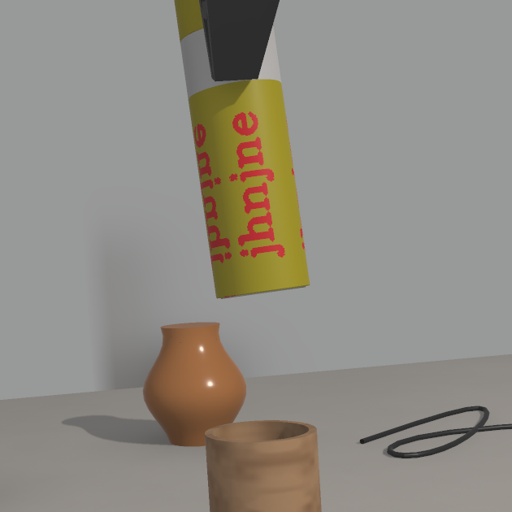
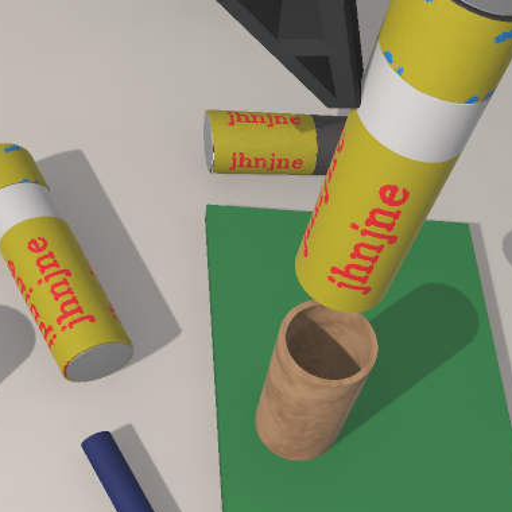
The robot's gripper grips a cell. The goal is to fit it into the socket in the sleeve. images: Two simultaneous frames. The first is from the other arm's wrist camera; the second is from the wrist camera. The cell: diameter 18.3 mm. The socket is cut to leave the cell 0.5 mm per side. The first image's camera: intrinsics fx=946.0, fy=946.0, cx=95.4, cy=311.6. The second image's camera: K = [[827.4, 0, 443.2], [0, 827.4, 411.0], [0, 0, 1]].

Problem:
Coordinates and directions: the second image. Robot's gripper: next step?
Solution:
Swing the cell's upper end 3° left and 5° closer to the camera, pivoting on its tip. Move the cell 3 mm right and 2 mm farther from the camera. Then guide it straight in.
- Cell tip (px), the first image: x=262, y=293
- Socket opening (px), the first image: x=260, y=430
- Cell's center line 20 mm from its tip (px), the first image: x=248, y=192
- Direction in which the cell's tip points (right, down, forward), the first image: [0.14, 0.99, 0.00]
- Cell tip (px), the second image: x=341, y=274
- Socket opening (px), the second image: x=329, y=341
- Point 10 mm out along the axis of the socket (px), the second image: x=338, y=318
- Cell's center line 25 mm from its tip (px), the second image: x=382, y=184
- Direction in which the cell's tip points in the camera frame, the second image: [-0.37, 0.48, 0.80]
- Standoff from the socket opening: 28 mm
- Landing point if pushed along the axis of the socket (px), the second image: x=315, y=346
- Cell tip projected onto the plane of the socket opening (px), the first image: x=271, y=433
